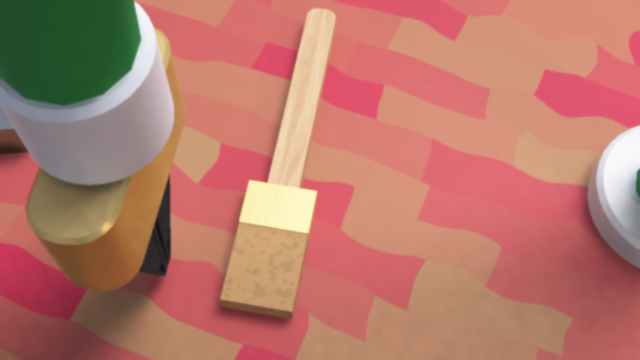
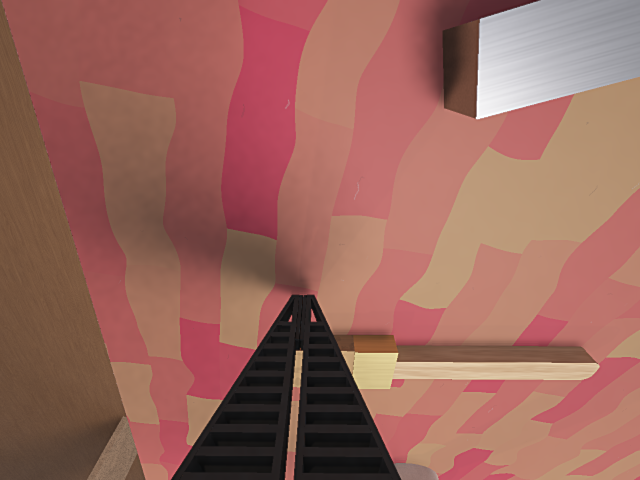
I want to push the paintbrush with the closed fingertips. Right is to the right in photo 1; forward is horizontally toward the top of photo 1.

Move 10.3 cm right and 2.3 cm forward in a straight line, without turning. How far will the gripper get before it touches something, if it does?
About 3.6 cm
